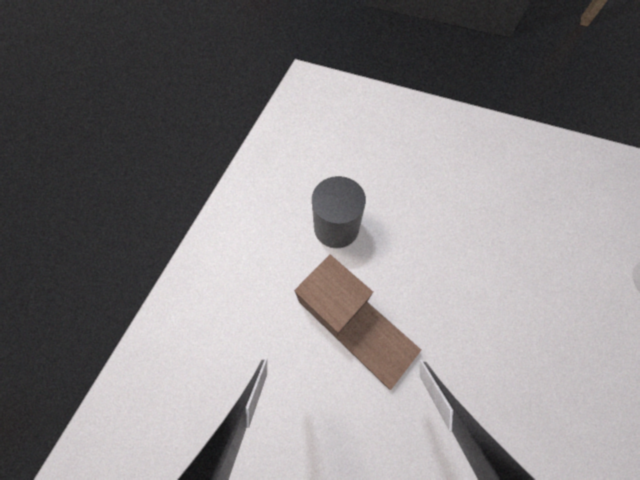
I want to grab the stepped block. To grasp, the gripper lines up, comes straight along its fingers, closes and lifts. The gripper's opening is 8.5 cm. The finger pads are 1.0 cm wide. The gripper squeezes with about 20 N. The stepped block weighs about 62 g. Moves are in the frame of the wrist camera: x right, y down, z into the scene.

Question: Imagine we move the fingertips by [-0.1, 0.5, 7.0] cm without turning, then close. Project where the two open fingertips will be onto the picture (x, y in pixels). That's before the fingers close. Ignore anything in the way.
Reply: [281, 336] and [389, 337]

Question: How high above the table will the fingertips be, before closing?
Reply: 1.8 cm

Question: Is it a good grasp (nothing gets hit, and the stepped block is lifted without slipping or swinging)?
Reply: No
